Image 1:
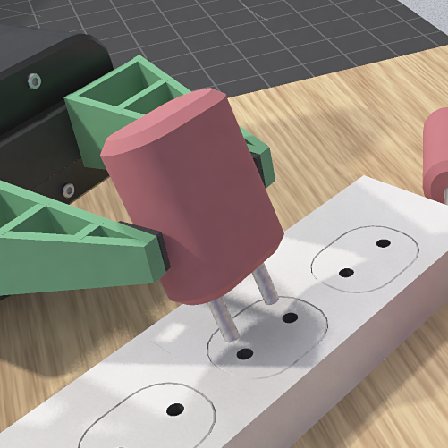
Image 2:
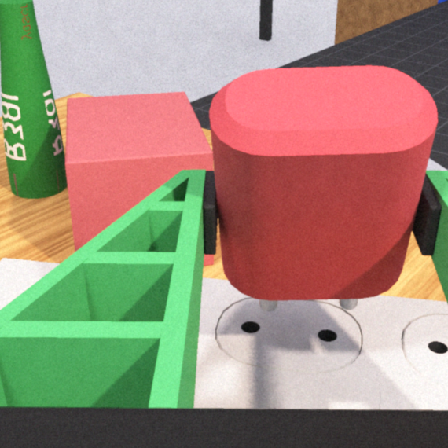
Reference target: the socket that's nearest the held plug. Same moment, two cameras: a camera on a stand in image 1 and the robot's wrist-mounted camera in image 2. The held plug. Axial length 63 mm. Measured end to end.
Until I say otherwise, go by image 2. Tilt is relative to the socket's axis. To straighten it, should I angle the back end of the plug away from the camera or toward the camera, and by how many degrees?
Away from the camera, 21 degrees
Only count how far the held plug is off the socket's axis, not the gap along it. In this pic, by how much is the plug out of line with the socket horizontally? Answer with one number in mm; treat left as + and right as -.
-4 mm
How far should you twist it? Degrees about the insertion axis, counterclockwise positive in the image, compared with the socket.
-9
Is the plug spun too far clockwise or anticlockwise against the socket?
anticlockwise
